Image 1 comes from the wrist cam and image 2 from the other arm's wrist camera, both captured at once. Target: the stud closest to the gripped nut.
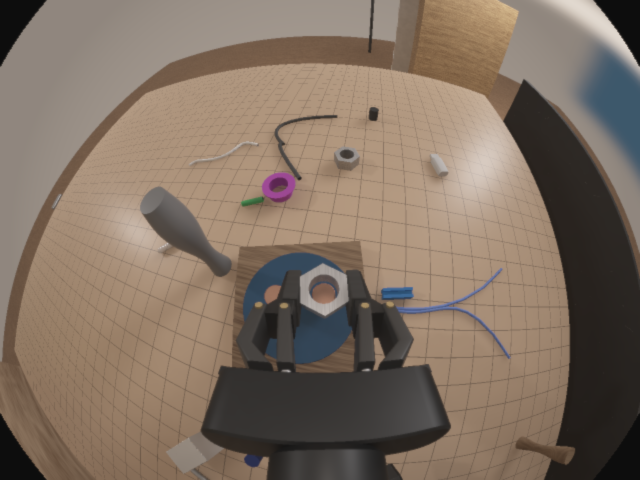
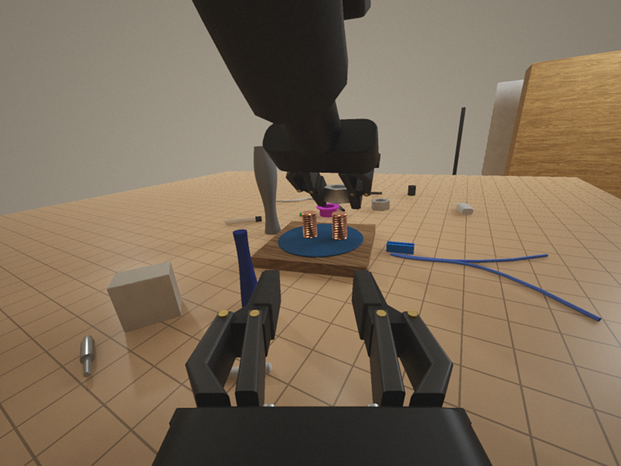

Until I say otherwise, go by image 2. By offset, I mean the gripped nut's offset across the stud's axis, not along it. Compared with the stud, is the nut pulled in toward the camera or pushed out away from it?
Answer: Pulled in
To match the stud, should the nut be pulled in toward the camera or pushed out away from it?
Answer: Pushed out
